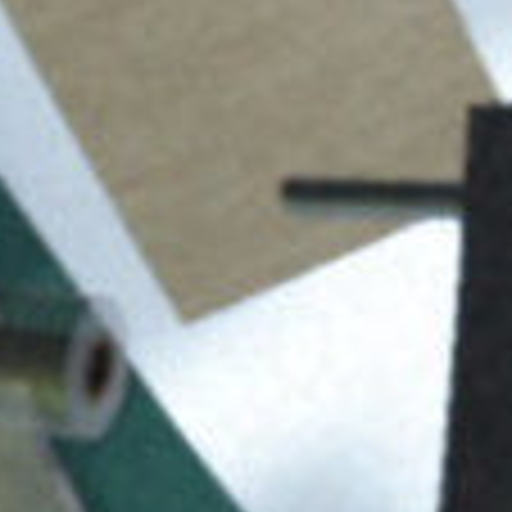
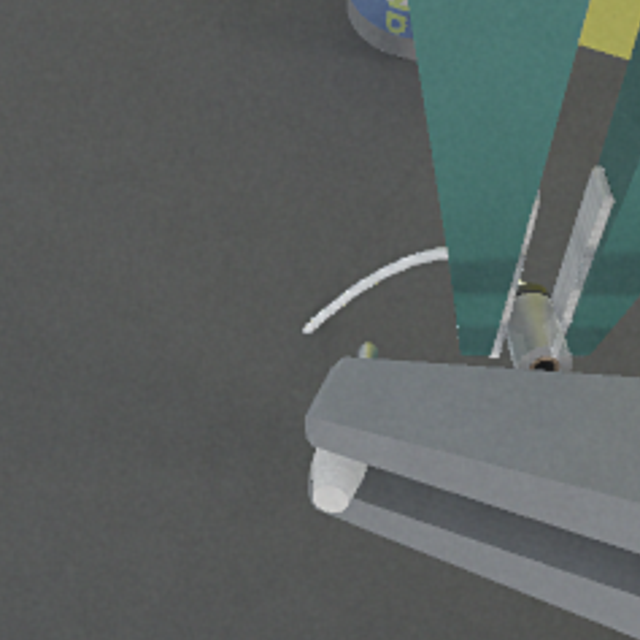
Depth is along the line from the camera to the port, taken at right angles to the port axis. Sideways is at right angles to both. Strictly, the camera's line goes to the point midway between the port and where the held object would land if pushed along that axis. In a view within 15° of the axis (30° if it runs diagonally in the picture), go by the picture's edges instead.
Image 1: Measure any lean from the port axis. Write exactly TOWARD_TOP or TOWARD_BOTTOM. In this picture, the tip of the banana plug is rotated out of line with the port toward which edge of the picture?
TOWARD_BOTTOM
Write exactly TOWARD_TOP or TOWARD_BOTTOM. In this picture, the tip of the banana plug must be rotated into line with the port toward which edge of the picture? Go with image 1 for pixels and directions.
TOWARD_TOP
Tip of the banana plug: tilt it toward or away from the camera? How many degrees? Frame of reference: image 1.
Away, 9°
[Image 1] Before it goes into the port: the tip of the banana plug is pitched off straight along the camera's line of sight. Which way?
Toward the lens
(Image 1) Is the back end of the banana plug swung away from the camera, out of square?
Yes
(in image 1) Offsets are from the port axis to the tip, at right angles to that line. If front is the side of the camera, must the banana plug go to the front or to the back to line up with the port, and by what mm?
To the front, 31.2 mm.
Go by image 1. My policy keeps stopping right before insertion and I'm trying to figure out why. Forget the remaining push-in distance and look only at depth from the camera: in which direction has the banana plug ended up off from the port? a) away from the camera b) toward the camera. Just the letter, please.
a
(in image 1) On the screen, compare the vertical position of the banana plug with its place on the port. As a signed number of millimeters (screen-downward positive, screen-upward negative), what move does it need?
+16.6 mm
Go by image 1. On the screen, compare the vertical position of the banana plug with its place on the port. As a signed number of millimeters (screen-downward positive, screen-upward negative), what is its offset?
-16.6 mm
